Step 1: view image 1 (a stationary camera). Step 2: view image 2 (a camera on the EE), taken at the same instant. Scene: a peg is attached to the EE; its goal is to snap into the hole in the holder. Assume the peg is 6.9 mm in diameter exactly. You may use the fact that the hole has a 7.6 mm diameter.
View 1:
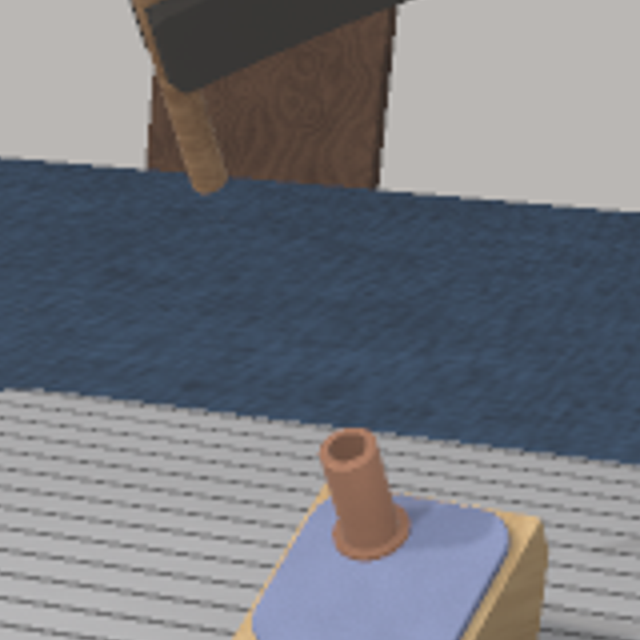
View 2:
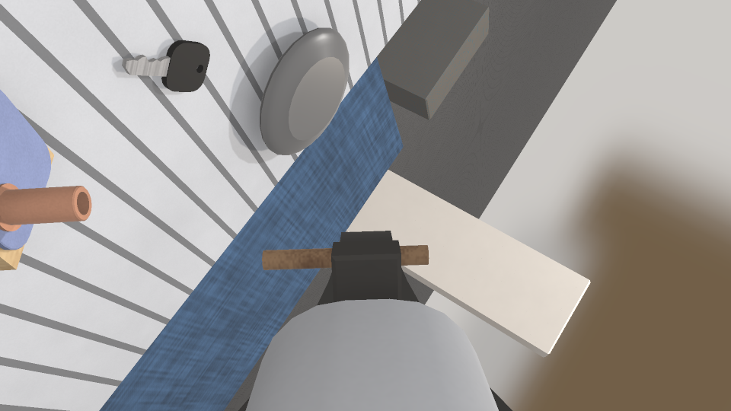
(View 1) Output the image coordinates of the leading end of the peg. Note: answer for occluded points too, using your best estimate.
(209, 181)
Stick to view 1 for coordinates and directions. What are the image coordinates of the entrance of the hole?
(347, 447)
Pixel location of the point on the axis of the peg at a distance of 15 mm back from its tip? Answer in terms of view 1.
(190, 119)
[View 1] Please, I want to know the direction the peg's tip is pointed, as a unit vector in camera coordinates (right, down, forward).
[0.34, 0.62, 0.71]
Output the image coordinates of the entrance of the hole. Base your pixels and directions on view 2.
(83, 203)
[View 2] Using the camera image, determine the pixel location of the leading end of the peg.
(263, 260)
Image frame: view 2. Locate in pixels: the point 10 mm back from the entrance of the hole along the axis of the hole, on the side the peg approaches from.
(114, 201)
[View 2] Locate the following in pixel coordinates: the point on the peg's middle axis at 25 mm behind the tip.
(336, 257)
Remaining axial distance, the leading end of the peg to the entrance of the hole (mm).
55 mm
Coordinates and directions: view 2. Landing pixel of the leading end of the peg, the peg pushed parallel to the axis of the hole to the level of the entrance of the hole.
(105, 269)
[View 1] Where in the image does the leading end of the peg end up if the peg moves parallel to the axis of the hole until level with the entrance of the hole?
(272, 386)
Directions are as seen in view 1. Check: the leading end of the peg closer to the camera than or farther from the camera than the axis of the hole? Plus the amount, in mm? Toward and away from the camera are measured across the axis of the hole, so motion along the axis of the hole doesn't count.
23 mm farther
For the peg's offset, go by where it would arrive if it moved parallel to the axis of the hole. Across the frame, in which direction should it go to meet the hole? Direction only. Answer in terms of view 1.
right
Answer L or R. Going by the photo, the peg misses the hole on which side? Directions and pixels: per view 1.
L
